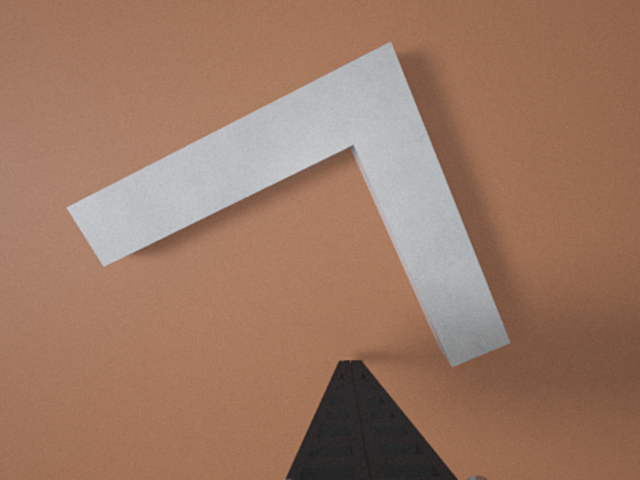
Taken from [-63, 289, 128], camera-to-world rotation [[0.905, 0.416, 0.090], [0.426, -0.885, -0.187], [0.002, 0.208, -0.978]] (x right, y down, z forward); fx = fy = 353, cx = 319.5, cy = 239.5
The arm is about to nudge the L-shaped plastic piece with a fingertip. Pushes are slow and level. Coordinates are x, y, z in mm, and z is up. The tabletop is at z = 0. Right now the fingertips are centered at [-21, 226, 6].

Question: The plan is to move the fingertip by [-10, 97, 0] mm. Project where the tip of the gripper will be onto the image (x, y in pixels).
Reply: [454, 110]

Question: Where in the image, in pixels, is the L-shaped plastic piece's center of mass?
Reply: [325, 198]

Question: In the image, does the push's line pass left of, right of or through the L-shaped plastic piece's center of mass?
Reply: Right of it

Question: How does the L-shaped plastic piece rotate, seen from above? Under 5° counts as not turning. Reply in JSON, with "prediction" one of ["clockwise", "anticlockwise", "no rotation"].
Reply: {"prediction": "anticlockwise"}
